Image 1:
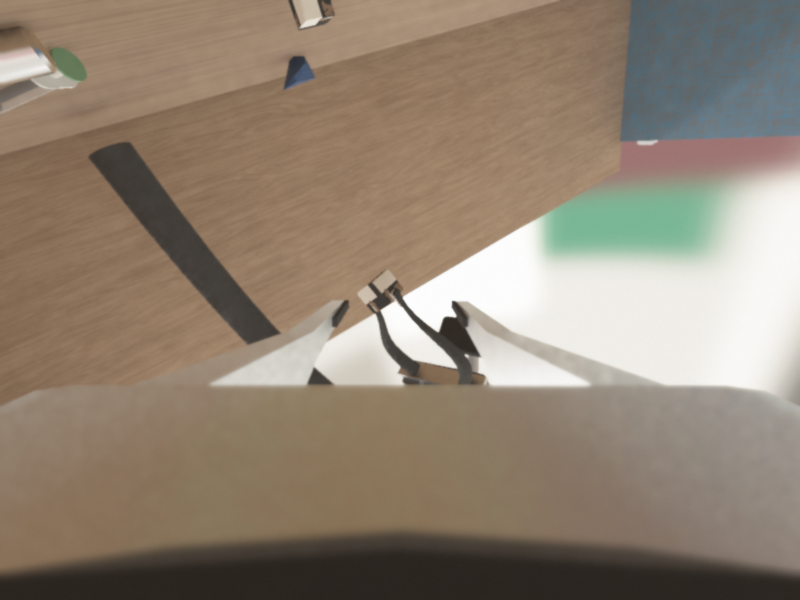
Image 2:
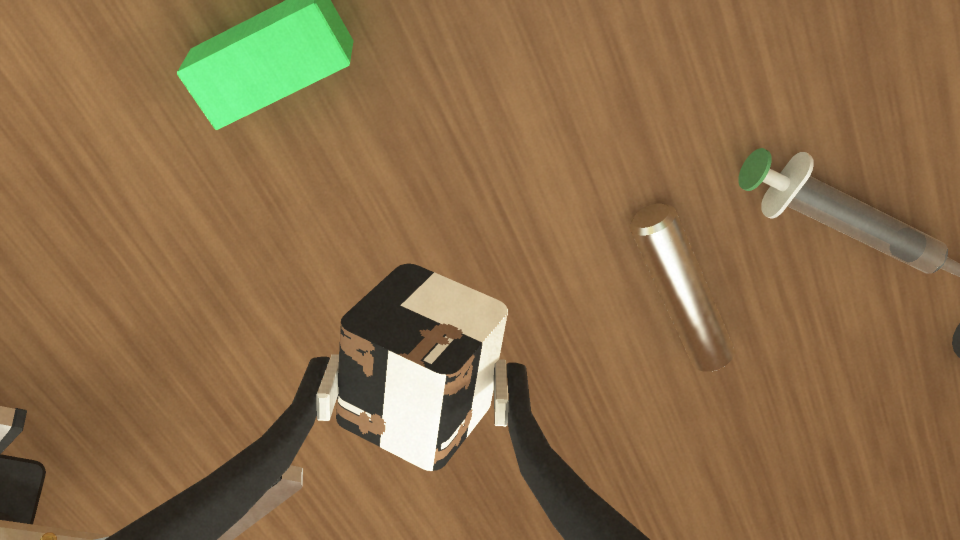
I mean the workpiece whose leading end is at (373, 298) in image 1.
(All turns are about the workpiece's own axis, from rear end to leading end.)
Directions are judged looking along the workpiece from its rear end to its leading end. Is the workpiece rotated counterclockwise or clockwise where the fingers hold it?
clockwise

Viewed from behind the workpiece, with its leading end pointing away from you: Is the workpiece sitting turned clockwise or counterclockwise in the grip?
clockwise
